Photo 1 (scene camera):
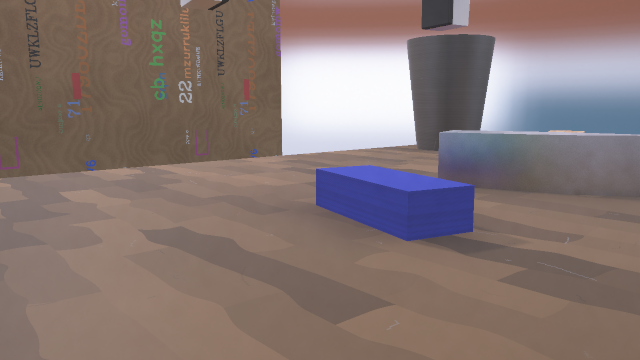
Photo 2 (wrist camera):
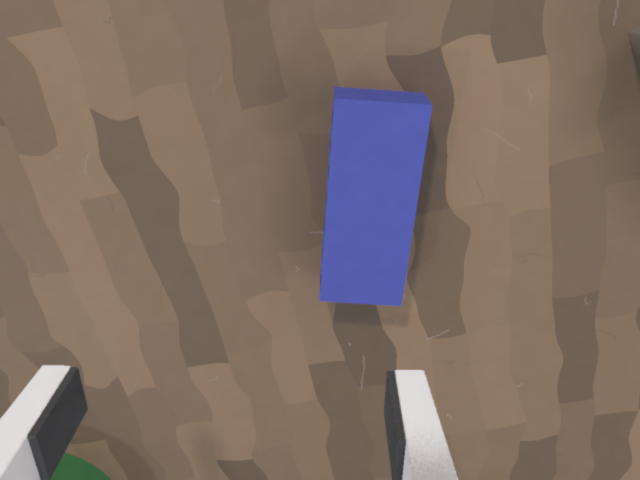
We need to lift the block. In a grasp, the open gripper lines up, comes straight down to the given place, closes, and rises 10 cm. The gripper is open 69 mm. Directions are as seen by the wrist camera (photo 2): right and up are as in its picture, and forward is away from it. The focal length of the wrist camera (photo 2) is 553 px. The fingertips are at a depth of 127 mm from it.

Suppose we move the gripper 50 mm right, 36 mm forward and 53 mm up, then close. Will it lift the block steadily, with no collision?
Yes.

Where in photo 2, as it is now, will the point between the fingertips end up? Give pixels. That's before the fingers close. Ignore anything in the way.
(421, 174)

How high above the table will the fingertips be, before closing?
8 mm

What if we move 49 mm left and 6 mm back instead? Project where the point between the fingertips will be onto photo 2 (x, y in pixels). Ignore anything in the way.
(6, 396)

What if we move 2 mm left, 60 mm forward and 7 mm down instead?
(255, 360)
